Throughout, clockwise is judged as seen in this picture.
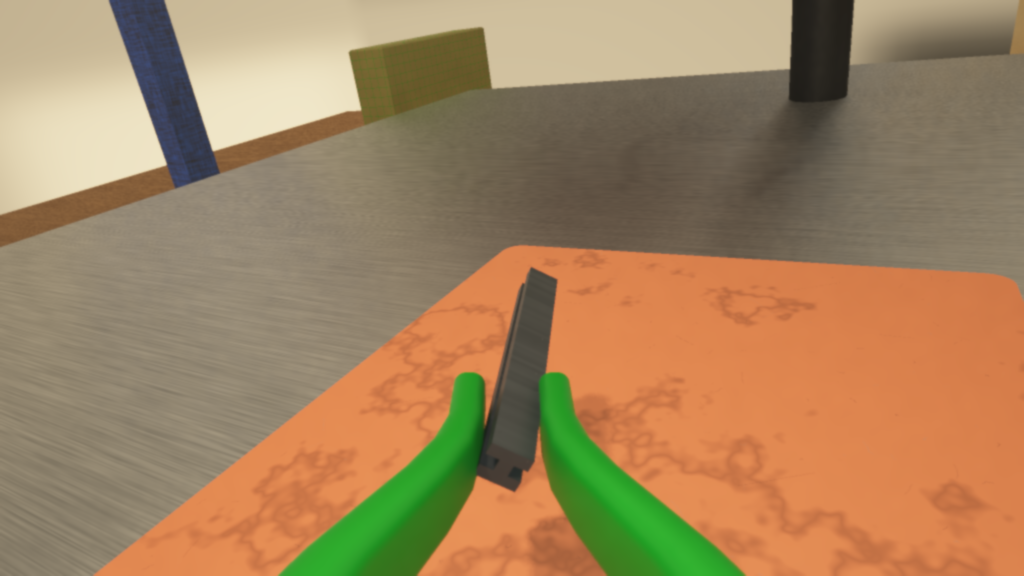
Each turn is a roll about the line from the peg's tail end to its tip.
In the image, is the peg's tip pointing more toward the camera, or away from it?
away
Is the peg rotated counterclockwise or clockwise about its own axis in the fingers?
clockwise
